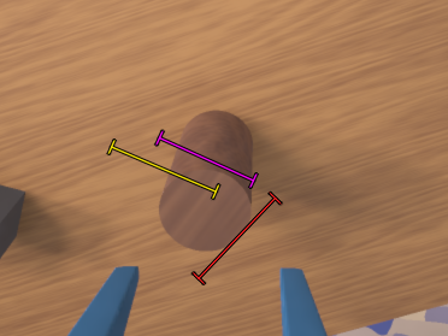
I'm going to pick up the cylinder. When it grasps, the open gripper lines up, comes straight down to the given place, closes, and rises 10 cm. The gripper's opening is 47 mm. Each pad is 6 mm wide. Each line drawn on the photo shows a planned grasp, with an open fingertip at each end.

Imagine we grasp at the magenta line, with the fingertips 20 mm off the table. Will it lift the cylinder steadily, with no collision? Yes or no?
Yes
